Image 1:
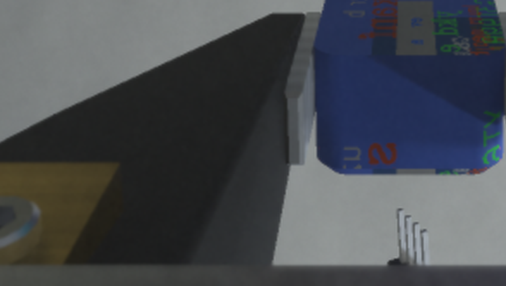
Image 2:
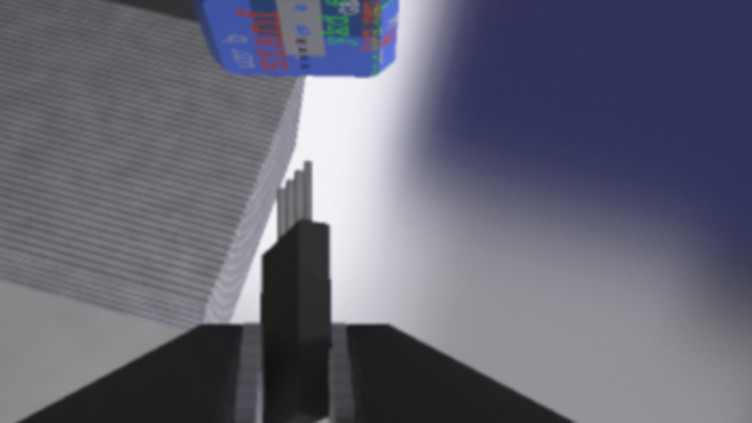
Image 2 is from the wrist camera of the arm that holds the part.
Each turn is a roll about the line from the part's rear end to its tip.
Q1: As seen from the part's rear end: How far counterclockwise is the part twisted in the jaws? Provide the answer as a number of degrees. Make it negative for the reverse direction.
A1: -22
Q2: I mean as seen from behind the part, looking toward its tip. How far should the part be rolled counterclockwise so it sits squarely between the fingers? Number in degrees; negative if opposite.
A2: 22
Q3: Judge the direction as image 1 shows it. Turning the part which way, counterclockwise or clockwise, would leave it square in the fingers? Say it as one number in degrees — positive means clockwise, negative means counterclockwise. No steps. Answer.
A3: 22
